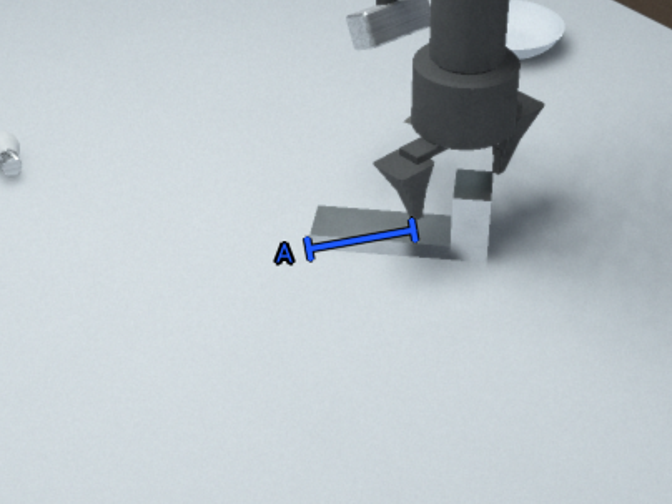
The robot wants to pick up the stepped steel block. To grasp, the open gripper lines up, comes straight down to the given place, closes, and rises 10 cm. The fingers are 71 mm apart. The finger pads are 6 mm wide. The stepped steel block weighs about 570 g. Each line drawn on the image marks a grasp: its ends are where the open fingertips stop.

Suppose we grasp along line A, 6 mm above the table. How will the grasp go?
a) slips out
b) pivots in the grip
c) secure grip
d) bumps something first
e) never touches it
d
